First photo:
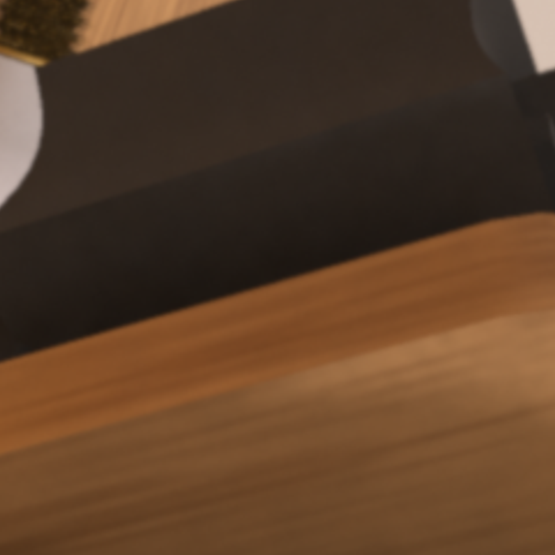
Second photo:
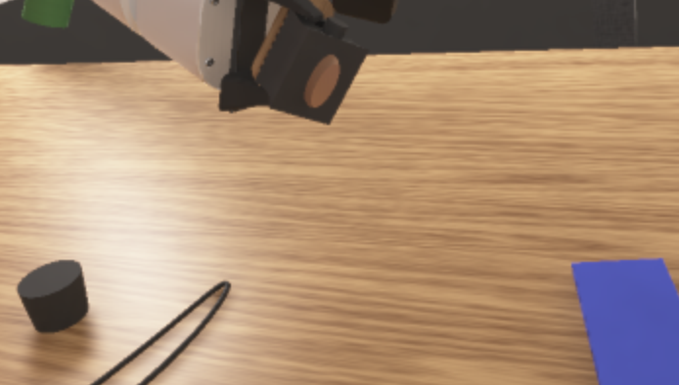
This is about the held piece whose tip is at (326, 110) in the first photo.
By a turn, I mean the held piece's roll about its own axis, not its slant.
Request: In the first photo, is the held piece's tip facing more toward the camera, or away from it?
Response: away

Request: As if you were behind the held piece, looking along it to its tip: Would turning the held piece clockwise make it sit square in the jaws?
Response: yes
